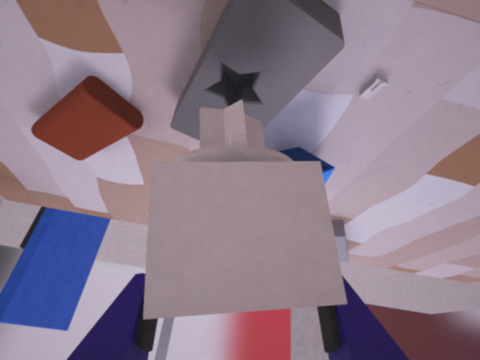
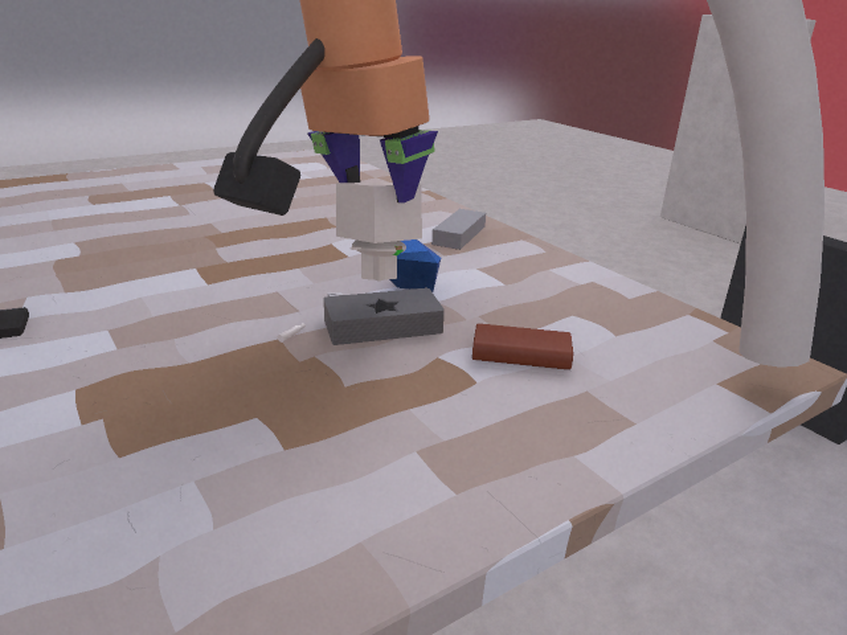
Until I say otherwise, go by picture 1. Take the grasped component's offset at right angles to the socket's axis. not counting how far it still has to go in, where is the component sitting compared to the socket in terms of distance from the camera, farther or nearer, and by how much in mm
nearer, 5.3 mm
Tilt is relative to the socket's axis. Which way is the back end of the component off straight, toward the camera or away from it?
Away from the camera, by 6°.
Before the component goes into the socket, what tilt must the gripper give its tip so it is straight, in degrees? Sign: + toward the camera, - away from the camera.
-6°
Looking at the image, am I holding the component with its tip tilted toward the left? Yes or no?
Yes
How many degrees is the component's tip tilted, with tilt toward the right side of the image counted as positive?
-11°
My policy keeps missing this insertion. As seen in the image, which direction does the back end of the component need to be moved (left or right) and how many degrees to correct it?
Left, 11 degrees
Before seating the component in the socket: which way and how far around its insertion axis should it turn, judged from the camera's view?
clockwise 23°
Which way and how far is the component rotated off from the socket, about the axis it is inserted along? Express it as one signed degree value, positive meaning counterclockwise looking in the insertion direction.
+23°
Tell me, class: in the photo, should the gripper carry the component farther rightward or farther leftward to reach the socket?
It should carry it farther rightward.
